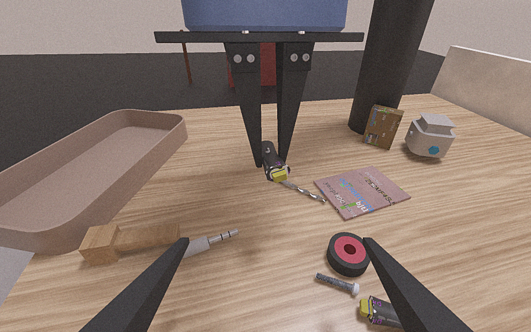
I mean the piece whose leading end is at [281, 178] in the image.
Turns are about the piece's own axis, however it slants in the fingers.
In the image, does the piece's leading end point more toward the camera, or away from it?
Toward
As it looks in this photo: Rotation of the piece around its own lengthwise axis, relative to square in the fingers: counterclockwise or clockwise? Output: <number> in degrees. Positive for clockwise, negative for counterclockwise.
-11
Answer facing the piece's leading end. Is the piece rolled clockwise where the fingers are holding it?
No
